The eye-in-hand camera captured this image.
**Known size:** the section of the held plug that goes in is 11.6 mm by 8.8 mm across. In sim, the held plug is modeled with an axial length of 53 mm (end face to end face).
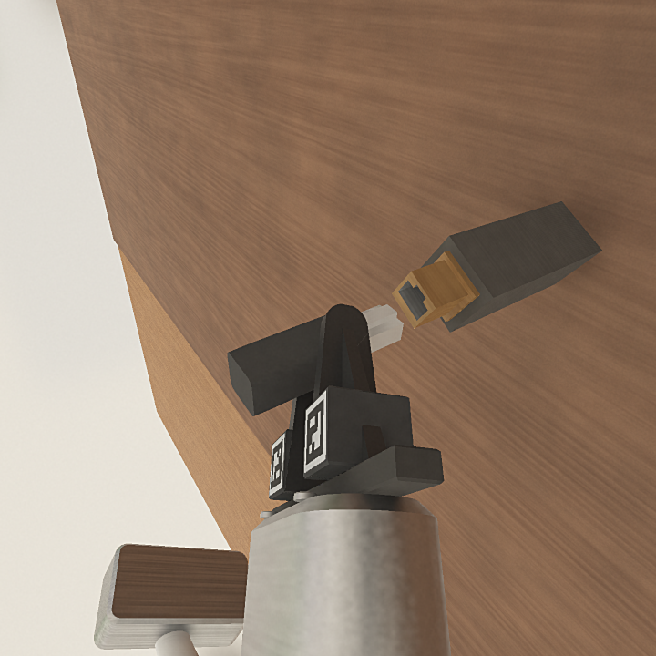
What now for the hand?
Tilt the held plug's back end 2 degrees towards the camera, pivoting on its tip. Roll it 28 degrees clockwise, as seen from its back end. Move the held plug 3.9 mm up in the image and 1.0 mm away from the camera. Then guide it straight in.
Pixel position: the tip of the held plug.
(390, 321)
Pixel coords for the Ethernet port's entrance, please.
(412, 300)
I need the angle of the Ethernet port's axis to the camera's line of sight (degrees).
49 degrees
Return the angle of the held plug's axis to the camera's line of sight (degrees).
55 degrees
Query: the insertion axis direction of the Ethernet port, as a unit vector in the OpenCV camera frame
[0.82, -0.30, 0.49]
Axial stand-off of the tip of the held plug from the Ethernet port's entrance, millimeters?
12.7 mm
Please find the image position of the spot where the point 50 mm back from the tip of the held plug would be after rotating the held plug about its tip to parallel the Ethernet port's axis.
(252, 377)
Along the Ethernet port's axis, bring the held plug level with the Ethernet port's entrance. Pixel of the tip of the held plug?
(418, 310)
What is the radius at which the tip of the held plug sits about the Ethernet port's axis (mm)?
4.0 mm
